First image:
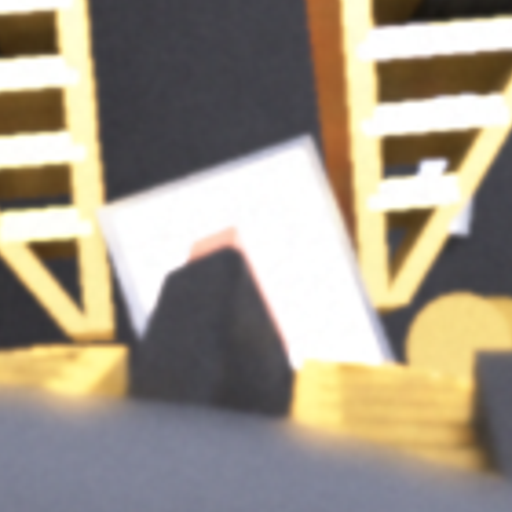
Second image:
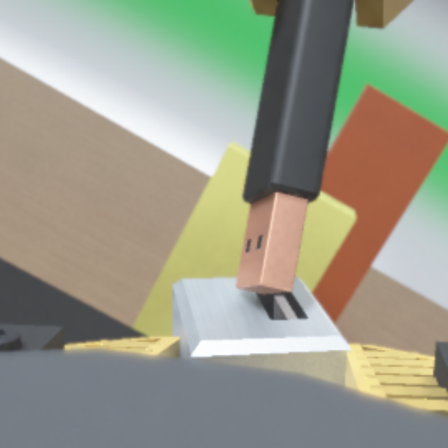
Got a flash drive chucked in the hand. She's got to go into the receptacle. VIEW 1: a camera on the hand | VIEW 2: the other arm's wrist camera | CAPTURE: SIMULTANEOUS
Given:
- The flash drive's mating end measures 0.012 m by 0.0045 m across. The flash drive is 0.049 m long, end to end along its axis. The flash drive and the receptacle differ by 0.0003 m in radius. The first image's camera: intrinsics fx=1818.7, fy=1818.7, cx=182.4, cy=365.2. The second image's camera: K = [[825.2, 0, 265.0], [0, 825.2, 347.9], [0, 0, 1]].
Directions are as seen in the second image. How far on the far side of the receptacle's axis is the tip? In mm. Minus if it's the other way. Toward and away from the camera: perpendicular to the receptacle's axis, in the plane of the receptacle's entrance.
-3

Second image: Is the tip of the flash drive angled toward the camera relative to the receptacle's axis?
Yes

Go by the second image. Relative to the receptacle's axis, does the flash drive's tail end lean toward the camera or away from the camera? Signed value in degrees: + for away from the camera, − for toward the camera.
24

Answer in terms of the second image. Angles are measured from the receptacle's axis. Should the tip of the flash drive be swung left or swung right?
It should be swung right.
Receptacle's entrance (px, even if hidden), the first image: (216, 330)
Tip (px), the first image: (241, 293)
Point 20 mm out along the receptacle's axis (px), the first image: (221, 294)
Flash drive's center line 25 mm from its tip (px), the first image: (224, 391)
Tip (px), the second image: (262, 289)
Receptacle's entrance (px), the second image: (280, 302)
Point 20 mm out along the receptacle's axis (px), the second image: (286, 154)
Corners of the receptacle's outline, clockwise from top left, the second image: (253, 288), (288, 287), (309, 319), (270, 320)
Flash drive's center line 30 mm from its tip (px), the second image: (302, 67)
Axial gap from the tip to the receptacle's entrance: 3 mm
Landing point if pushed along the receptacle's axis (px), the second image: (261, 308)
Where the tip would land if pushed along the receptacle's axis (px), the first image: (240, 298)

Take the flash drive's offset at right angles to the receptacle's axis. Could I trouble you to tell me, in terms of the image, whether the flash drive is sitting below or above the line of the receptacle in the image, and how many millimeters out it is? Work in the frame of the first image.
Above, 3 mm

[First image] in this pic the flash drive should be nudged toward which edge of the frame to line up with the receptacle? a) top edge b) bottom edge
b
